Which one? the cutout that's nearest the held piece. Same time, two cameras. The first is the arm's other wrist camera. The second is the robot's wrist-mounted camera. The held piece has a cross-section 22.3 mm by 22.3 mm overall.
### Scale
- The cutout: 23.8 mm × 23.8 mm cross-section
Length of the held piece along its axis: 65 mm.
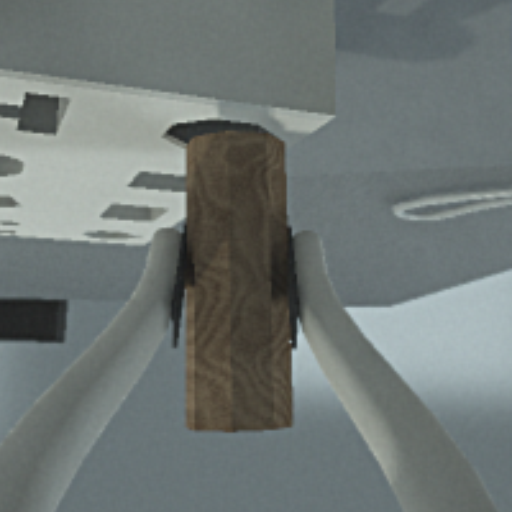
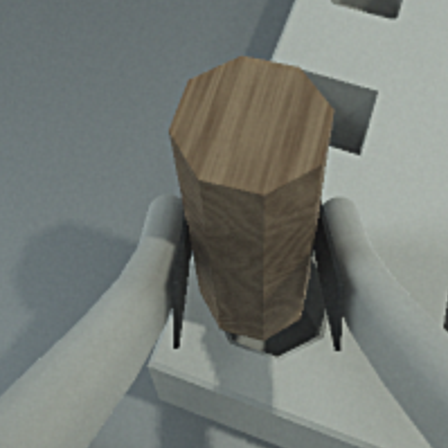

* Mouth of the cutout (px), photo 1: (218, 137)
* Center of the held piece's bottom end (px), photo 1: (235, 144)
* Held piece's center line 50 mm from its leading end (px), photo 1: (238, 357)
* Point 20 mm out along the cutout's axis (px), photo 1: (216, 219)
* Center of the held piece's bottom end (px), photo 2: (254, 284)
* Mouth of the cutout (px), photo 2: (272, 293)
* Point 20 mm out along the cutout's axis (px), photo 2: (277, 259)
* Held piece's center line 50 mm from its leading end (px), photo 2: (252, 171)
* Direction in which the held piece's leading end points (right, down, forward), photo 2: [0.02, 0.62, 0.78]
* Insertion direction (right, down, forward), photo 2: [-0.02, 0.61, 0.80]
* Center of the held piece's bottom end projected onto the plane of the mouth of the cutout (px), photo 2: (254, 286)
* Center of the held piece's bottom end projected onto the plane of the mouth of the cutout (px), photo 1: (235, 139)

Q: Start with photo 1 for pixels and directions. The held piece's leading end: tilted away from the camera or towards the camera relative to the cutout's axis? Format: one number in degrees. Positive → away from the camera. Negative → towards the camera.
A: -0.9

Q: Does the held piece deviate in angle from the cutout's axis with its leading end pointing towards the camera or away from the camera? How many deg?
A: Towards, 0.9°

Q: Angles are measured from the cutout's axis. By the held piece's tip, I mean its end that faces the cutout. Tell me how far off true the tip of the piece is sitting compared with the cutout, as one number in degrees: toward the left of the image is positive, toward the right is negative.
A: 2.2°

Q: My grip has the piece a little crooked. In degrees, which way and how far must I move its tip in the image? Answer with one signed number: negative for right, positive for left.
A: -2.2°

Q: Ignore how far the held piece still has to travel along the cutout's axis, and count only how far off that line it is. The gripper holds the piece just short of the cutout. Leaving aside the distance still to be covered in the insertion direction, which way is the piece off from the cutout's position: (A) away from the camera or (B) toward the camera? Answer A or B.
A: A

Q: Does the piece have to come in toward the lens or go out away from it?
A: in

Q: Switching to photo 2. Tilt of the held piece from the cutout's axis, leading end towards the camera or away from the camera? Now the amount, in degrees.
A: Towards, 0.7°

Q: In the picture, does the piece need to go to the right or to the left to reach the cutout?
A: It needs to go to the right.

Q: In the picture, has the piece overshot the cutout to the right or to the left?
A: It has overshot to the left.
